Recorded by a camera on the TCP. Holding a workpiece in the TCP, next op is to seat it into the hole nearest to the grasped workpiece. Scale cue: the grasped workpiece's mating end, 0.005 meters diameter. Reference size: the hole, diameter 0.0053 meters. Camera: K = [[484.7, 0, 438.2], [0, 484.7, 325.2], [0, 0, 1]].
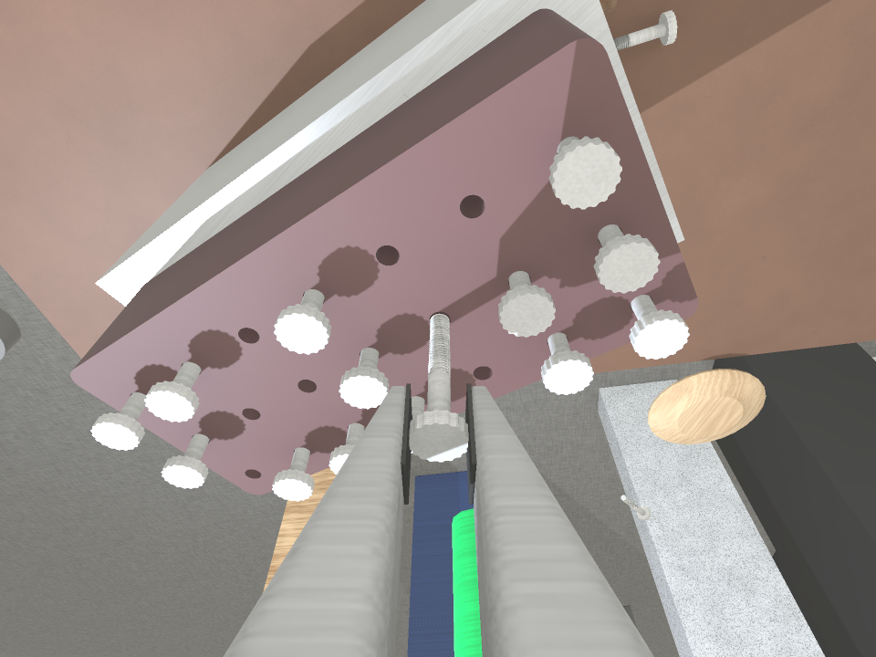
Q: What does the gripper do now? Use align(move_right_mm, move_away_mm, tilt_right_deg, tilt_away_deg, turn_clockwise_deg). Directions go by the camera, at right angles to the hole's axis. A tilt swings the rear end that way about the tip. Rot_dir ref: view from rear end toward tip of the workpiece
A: align(0.0, -0.1, 1, 0, 0)
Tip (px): (439, 320)
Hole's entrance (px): (439, 320)
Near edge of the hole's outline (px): (439, 311)
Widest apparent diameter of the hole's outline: 21 px
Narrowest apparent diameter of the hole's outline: 17 px
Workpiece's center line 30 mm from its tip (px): (438, 412)
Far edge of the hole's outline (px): (439, 328)
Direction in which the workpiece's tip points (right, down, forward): [0.01, -0.63, 0.78]
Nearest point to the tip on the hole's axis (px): (439, 320)
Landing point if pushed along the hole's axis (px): (439, 320)
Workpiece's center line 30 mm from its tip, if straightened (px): (440, 412)
